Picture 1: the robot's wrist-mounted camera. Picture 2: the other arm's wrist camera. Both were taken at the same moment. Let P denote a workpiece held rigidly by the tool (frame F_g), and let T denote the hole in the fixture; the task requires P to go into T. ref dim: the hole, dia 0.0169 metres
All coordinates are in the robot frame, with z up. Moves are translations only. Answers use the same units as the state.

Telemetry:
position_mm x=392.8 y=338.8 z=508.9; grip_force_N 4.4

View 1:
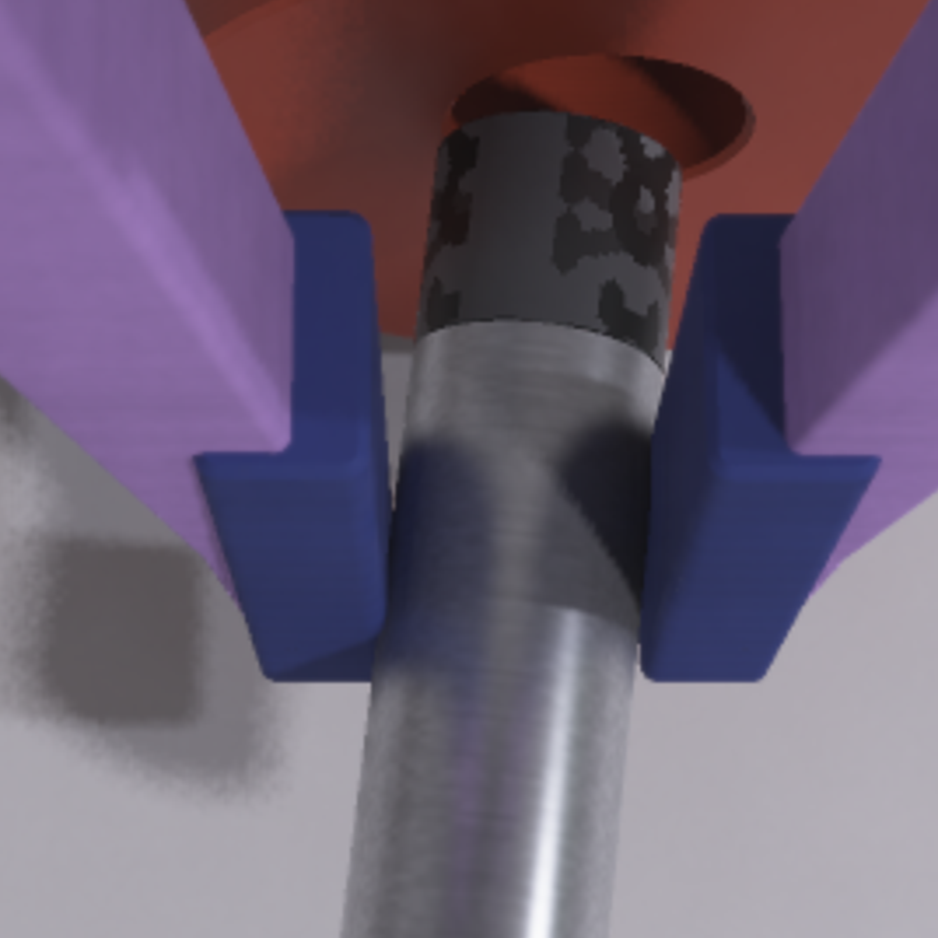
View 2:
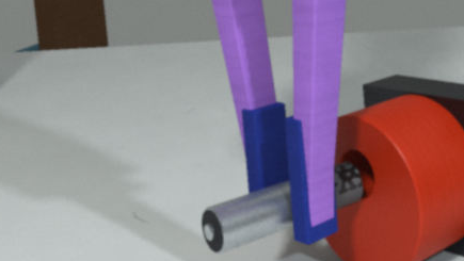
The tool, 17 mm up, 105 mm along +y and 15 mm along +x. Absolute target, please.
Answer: x=407.8 y=443.8 z=525.9
